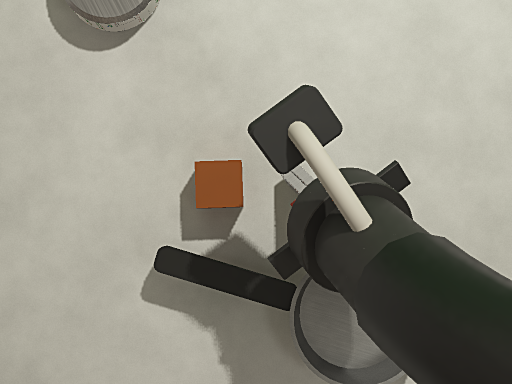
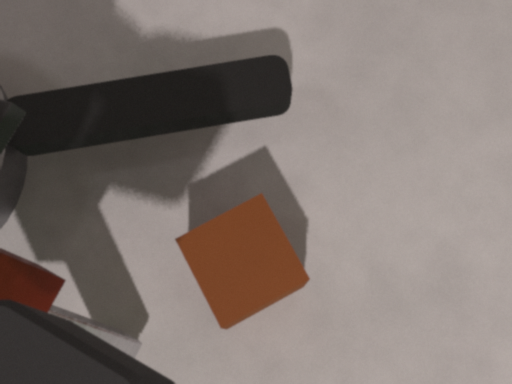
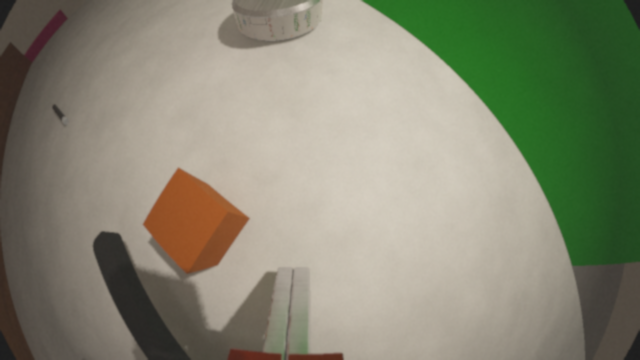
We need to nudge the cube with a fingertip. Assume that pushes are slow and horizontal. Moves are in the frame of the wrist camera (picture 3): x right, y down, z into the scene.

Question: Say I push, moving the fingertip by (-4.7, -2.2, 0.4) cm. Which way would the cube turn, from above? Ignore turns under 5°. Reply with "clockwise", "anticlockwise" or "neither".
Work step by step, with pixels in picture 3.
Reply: The push goes from (294, 275) to (215, 231).
In picture 3, it goes mostly left.
The center of mass is at (197, 221). Projected to the push's height, it's at (204, 223).
The push's line passes through the center of mass.
Pushing left, through the center of mass, slides it with almost no turn.
Answer: neither
